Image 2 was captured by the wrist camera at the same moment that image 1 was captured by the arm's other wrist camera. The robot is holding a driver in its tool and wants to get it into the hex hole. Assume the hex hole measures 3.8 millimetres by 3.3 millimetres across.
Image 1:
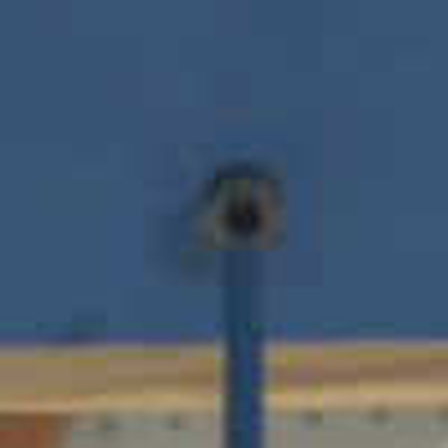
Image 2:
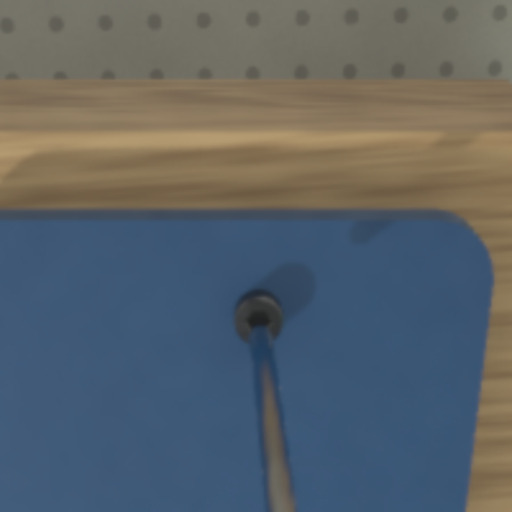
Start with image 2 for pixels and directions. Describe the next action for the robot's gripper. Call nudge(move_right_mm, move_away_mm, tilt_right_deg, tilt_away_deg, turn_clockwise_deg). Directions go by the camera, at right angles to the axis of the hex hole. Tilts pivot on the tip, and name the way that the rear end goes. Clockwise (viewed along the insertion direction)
nudge(0.0, 0.0, 0, 0, 0)
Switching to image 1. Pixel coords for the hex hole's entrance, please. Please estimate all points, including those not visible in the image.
(242, 221)
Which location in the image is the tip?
(243, 251)
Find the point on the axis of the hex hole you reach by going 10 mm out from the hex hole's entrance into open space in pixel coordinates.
(243, 264)
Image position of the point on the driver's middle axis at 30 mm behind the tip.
(243, 399)
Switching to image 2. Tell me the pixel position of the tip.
(260, 336)
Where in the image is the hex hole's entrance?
(258, 322)
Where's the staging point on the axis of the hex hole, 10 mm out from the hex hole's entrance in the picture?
(261, 342)
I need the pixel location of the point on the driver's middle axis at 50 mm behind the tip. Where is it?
(276, 469)
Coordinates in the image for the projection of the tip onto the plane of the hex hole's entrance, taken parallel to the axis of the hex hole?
(258, 321)
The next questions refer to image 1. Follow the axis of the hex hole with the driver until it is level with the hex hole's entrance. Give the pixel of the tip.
(242, 221)
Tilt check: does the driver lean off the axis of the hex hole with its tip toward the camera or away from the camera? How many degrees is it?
0 deg
